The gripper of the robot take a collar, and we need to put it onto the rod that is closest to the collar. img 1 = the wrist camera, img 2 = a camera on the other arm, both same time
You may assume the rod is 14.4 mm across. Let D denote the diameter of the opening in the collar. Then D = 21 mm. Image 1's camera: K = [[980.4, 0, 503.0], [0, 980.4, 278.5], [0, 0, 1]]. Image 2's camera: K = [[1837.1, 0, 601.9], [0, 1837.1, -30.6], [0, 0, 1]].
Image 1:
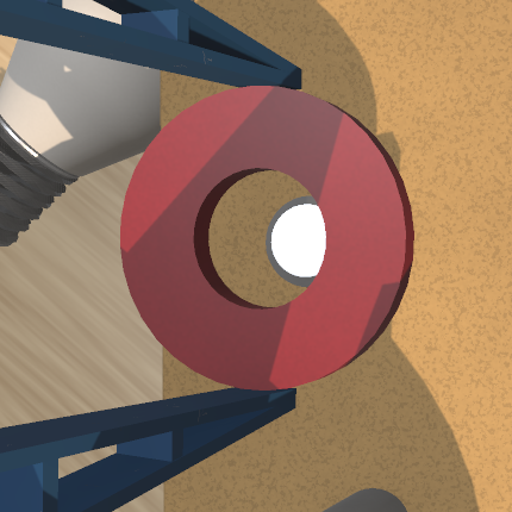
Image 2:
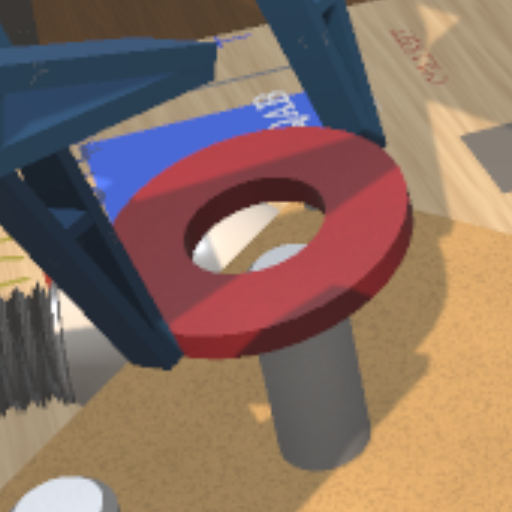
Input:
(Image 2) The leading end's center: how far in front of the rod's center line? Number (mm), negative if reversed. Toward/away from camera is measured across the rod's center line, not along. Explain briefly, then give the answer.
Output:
Image 2: leading end at (262, 248), rod at (289, 267)
Image 1: leading end at (272, 239), rod at (306, 240)
Let g be the gap along the axis, d the offset away from image 2's camera, and s the offset to the right in image 2
s ≈ -3.3 mm
In image 2 it looks 3.7 mm out along the axis: 0.79 g + 0.61 d = 3.7
In image 1 it looks 1.0 mm across the axis (down is positive): -0.53 d - 0.85 s = 1.0
Solving: g = 2.1 mm, d = 3.4 mm
So: -3.4

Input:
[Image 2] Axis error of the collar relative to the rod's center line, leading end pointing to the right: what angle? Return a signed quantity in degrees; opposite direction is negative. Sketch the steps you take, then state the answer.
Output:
Leading end at (262, 248)
10 mm back along its center line: (245, 196)
If it were straight, that would be at (250, 193)
The difference has a component of 5.6 px to the left
At about 7.08 px/mm, that's 5.6 / 7.08 = 0.8 mm
Its rear end leans asin(0.8 / 10) = 5° that way, so its leading end points to the right
So: +5

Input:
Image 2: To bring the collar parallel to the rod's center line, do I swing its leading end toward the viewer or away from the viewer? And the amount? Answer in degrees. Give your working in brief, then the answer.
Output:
If it were straight, the collar would be seen about 53° from end-on
It's seen about 52° from end-on
Its rear end leans 53 - 52 = 1° toward the viewer, so its leading end points away from the viewer
So: 1° toward
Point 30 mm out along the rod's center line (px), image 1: (222, 220)
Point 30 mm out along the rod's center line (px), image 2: (254, 98)
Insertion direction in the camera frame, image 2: [0.08, 0.86, 0.50]
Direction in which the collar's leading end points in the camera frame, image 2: [0.14, 0.83, 0.54]
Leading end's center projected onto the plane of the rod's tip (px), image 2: (264, 259)
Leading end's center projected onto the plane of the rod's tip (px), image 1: (277, 240)

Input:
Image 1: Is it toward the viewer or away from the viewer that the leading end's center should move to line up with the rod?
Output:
Toward

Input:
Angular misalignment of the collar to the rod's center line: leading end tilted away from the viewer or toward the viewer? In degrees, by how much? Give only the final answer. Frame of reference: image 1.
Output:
1° toward
